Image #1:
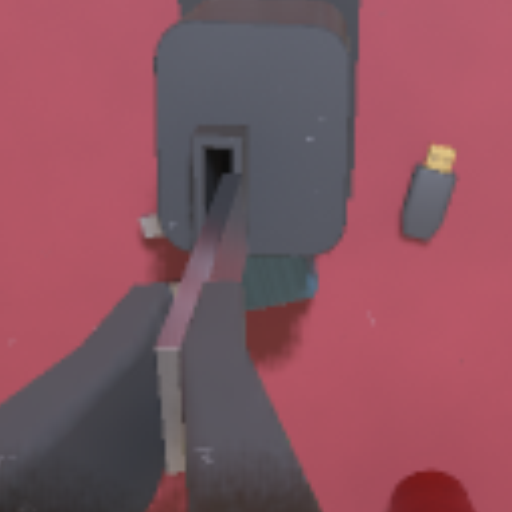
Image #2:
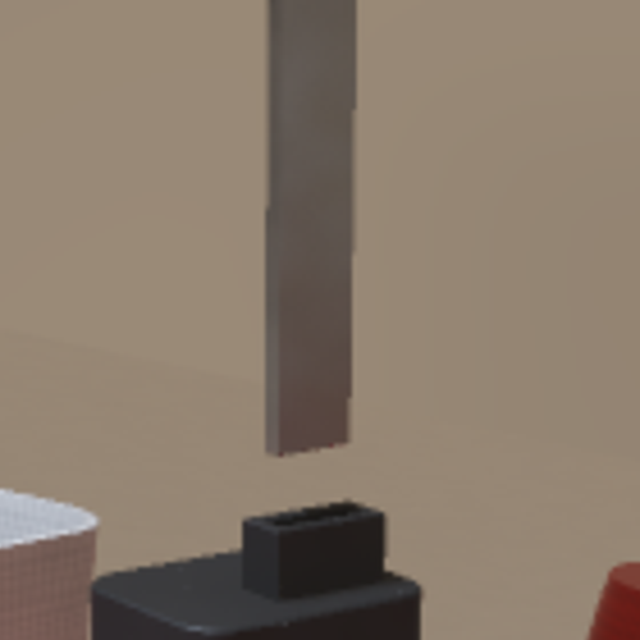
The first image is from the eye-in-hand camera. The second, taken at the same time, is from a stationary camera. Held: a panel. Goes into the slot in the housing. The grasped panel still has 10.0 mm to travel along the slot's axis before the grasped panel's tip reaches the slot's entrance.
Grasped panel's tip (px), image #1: (235, 213)
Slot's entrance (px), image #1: (218, 192)
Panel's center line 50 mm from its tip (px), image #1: (209, 299)
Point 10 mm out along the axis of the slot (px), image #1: (213, 205)
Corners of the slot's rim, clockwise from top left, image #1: (205, 148), (231, 149), (231, 235), (205, 234)
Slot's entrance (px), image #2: (314, 515)
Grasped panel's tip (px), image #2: (307, 448)
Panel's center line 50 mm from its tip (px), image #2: (311, 136)
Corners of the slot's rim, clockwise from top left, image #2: (263, 519), (346, 504), (364, 511), (282, 525)
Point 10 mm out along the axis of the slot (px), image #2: (315, 454)
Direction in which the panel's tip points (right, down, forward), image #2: [-0.02, 0.95, 0.32]
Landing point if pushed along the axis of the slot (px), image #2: (307, 508)
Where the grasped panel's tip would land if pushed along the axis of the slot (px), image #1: (239, 200)
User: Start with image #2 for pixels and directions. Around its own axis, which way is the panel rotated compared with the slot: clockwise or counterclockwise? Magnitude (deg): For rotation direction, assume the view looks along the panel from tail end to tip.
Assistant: Counterclockwise, 3.5°
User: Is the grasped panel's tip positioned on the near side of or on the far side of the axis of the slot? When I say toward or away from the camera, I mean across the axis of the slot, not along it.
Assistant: Far side
